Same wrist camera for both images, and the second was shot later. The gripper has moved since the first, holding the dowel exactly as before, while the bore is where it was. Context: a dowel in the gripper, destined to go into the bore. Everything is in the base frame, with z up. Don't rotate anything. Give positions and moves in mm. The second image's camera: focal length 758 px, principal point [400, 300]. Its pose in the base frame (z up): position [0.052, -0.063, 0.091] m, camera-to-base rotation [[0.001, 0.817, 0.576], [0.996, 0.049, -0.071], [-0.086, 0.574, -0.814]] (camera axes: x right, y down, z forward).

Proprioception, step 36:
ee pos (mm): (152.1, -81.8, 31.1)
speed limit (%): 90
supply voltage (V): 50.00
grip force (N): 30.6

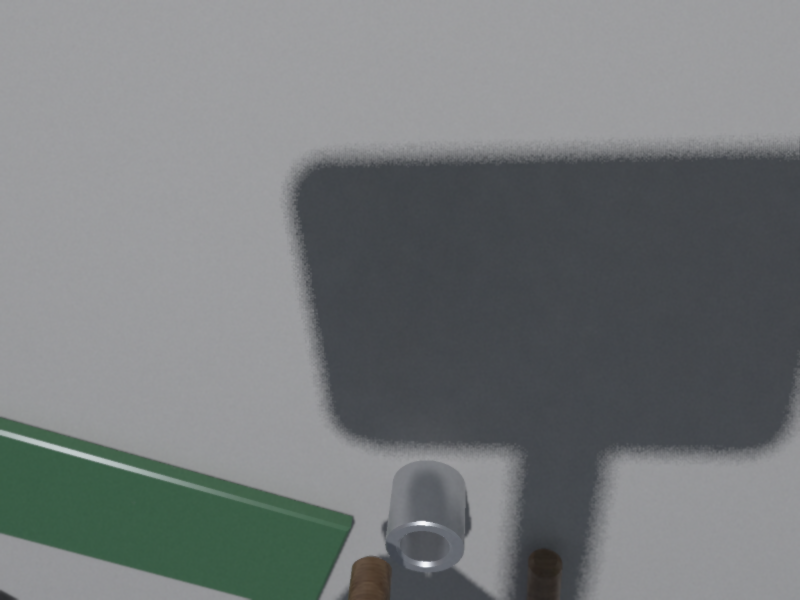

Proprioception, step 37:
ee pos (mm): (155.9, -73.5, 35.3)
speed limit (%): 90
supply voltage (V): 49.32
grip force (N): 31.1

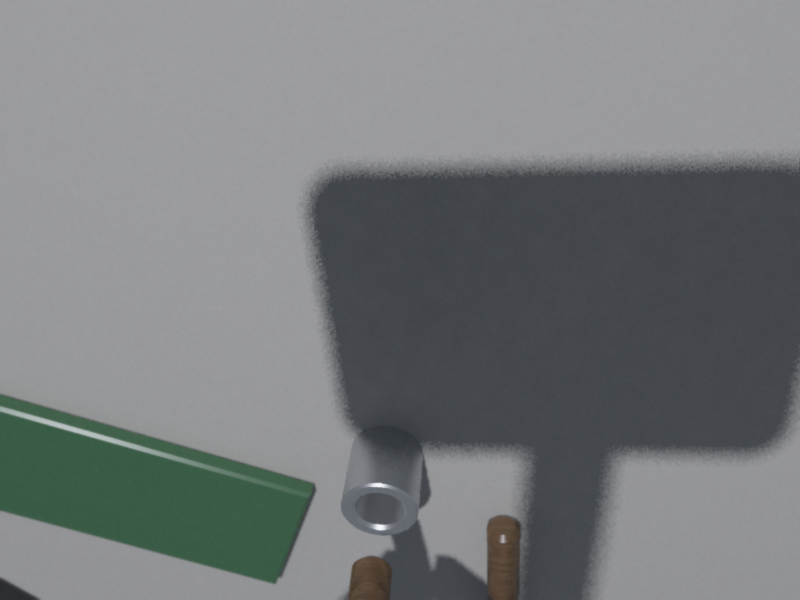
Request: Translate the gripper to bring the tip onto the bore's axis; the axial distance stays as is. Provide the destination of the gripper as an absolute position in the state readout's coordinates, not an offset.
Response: (156.1, -73.6, 35.3)
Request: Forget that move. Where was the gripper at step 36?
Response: (152.1, -81.8, 31.1)
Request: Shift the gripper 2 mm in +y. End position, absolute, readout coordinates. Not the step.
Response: (155.9, -71.5, 35.3)
